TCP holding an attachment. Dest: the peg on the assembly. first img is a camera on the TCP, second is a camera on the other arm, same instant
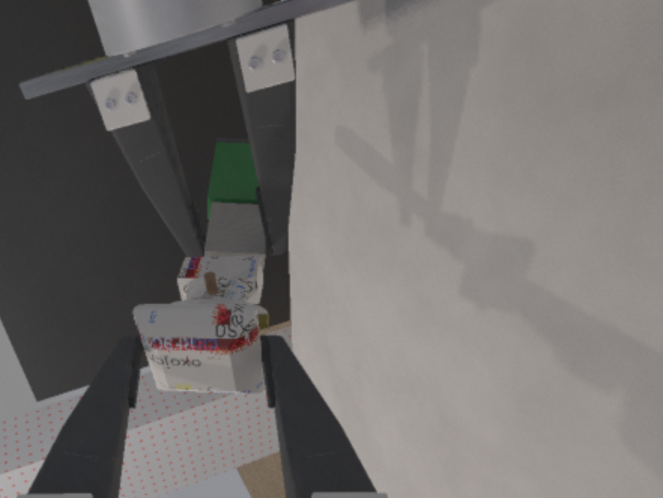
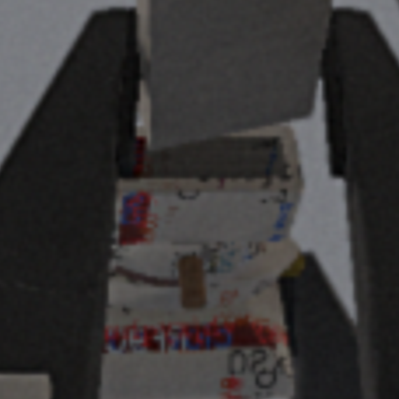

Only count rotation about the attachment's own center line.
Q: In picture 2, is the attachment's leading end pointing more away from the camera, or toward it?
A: toward

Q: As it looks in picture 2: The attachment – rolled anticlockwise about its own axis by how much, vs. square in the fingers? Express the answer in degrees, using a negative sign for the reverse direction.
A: -9
